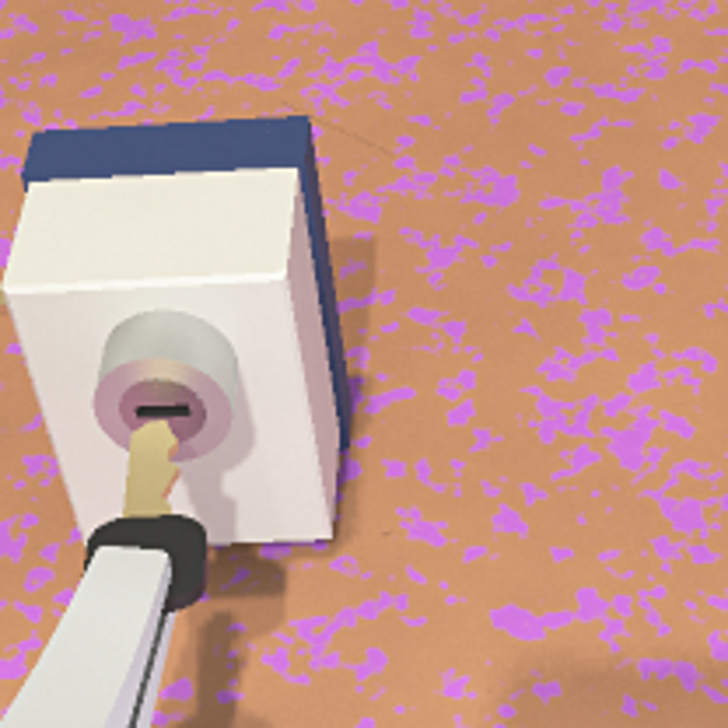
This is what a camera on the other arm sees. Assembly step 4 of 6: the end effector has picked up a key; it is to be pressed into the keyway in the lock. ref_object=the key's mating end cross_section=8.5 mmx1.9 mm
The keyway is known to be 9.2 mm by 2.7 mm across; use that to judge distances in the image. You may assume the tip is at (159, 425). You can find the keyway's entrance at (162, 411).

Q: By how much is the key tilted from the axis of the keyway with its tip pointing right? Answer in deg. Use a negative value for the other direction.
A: -3

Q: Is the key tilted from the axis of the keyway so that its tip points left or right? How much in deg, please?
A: Left, 3 degrees

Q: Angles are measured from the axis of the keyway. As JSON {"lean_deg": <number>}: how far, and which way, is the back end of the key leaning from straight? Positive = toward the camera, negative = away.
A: {"lean_deg": 3}

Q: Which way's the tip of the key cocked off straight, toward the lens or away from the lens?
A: Away

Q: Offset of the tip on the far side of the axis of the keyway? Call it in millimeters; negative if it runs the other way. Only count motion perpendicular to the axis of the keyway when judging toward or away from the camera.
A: -0.8
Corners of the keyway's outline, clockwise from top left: (133, 406), (188, 404), (191, 416), (137, 418)
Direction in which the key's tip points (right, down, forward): [-0.05, -0.72, 0.69]
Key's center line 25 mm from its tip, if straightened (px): (140, 534)
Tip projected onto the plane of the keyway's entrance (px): (162, 407)
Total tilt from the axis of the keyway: 4 degrees
